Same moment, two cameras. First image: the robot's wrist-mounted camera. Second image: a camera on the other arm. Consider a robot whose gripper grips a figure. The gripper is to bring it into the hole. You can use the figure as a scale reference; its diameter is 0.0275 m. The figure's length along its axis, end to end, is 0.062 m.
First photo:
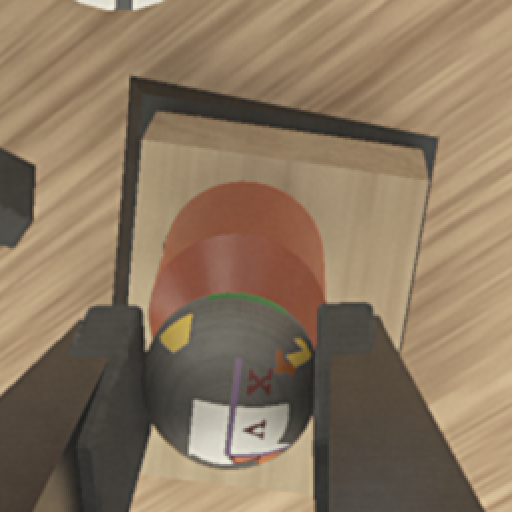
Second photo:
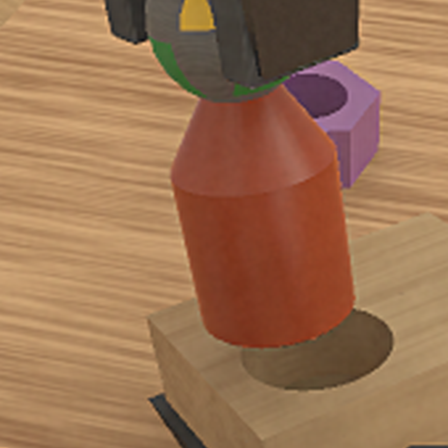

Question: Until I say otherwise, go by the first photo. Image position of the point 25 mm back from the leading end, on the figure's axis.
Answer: (238,311)

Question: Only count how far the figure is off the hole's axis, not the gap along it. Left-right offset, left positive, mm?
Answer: -0.6 mm

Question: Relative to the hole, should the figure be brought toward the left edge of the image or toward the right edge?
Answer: It should be brought toward the left edge.

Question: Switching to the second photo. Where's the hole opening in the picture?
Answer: (317,346)

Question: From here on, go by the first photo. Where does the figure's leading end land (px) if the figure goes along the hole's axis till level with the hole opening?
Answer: (248,237)

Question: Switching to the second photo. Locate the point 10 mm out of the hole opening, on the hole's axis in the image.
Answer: (310,299)

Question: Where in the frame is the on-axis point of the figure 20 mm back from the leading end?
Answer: (260,204)

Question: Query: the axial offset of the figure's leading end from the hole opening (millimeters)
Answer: 9.9

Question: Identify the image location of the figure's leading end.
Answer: (278,308)

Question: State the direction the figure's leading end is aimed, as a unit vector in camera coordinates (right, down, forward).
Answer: [0.12, 0.79, 0.61]

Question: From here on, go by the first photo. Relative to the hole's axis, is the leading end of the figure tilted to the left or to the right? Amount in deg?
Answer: 1.4° left

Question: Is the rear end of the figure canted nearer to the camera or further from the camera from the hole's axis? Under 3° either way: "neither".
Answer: neither

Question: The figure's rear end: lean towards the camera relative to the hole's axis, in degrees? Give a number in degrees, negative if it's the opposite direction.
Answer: 0.4

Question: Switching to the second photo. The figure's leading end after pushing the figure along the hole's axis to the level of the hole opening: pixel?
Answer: (286,355)

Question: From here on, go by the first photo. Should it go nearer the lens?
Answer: No

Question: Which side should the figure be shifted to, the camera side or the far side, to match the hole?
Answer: The far side, 6.0 mm.

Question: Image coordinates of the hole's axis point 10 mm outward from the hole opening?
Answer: (235,287)

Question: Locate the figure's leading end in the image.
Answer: (244,256)

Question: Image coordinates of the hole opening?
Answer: (239,267)

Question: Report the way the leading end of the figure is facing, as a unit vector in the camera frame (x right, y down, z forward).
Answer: [-0.06, -0.40, 0.92]
